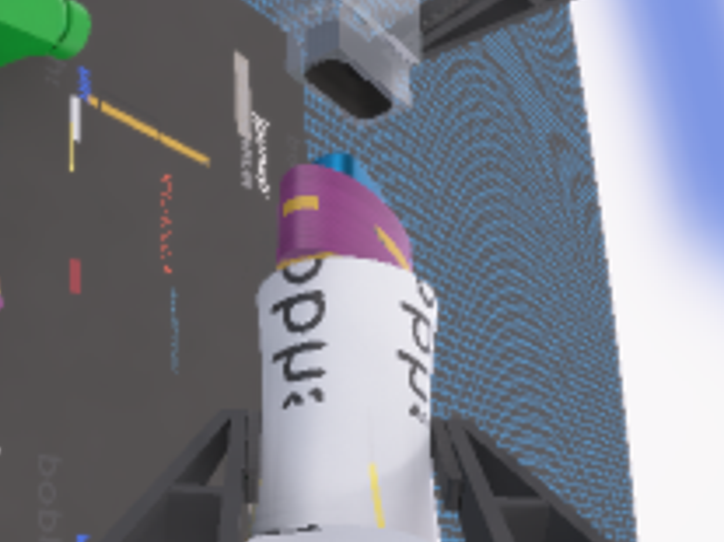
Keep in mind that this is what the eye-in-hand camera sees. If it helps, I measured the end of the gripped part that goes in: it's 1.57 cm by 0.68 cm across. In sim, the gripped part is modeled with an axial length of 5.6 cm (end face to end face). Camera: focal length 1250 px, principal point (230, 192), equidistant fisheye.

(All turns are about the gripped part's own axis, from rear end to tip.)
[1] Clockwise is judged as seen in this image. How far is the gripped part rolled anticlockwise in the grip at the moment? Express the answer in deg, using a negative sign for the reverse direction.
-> 28

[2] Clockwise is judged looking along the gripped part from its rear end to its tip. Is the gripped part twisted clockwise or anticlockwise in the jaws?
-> anticlockwise
